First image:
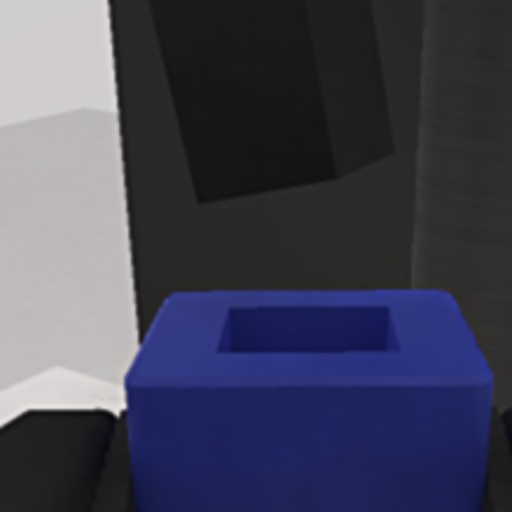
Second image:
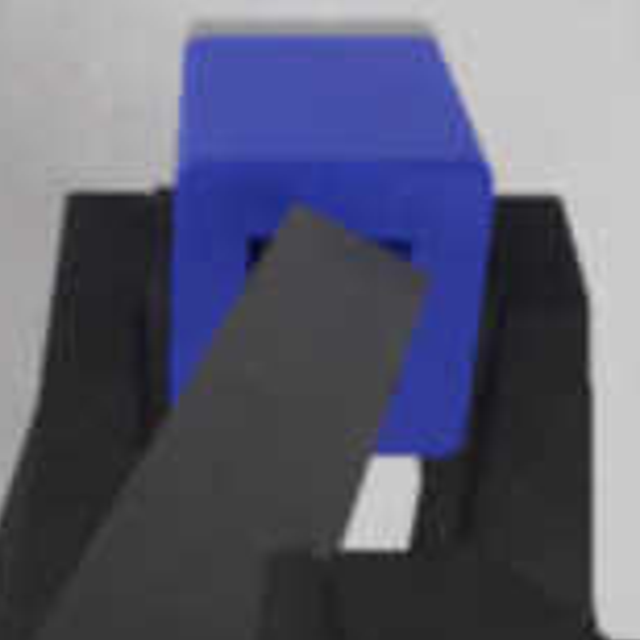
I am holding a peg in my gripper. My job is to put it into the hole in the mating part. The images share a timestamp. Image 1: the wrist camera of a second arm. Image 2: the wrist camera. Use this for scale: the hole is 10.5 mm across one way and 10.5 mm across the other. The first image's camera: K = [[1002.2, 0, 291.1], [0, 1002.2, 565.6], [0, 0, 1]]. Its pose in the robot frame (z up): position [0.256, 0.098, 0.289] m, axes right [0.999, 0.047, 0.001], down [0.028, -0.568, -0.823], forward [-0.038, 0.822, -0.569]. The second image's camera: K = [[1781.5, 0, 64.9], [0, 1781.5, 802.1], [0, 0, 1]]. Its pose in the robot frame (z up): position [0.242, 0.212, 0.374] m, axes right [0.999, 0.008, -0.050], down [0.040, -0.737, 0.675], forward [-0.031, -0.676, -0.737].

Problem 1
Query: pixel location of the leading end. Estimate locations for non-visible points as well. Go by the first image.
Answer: x=298, y=178
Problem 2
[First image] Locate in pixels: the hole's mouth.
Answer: x=308, y=327
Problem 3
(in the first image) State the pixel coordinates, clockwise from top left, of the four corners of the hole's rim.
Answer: x=229, y=307, x=388, y=305, x=400, y=352, x=215, y=353
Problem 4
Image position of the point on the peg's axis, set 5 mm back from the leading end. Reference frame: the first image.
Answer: x=280, y=89
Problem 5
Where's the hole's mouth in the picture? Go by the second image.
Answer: x=324, y=317
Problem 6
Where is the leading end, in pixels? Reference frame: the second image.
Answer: x=326, y=305
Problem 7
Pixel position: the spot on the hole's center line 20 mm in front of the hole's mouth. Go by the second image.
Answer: x=342, y=449
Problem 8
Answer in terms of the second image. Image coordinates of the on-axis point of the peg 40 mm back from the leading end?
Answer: x=187, y=605
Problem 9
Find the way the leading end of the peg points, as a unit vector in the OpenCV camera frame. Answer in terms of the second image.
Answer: [0.27, -0.54, 0.80]
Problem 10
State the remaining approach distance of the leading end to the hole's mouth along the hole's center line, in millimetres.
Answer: 8.1 mm
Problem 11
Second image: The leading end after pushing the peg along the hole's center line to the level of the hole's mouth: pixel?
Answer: x=320, y=258
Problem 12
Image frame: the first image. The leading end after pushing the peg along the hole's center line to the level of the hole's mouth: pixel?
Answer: x=299, y=311
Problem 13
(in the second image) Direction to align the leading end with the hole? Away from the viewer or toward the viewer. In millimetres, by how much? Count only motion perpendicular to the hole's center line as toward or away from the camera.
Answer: Away, 3.9 mm
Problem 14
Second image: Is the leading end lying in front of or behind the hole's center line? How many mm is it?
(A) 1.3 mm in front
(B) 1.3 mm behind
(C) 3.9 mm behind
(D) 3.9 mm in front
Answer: D
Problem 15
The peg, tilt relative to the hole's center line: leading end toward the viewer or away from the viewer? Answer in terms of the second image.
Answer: Away
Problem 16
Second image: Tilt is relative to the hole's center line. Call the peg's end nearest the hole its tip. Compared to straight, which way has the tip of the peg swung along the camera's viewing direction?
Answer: Away from the camera
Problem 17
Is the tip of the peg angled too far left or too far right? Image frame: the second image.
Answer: Too far right
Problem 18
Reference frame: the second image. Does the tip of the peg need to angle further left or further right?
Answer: Further left
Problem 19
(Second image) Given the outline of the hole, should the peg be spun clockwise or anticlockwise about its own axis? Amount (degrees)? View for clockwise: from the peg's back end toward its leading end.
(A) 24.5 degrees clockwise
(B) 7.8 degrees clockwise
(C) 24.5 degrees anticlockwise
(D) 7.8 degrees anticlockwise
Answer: C
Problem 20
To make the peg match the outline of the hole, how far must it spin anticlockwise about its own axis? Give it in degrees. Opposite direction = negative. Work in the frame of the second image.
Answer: 24.5
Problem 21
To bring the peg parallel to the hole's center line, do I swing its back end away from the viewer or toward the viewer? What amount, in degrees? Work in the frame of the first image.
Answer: Toward, 2.4 degrees
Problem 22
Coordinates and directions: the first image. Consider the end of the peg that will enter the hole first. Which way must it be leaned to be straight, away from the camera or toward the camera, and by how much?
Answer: Away from the camera, 2.4°
